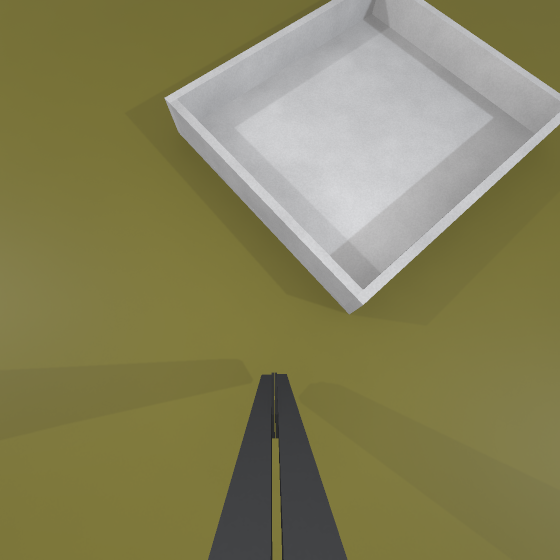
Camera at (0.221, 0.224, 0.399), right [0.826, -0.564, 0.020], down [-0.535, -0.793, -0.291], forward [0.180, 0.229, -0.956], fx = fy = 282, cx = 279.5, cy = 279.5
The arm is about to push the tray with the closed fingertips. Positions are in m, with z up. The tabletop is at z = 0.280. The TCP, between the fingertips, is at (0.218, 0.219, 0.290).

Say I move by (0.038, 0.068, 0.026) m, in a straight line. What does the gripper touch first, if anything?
Nothing

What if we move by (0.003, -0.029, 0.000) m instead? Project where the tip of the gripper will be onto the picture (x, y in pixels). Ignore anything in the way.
(329, 449)

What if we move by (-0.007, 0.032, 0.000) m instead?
(213, 320)

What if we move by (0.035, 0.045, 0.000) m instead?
(284, 239)

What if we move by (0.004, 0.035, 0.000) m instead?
(233, 297)
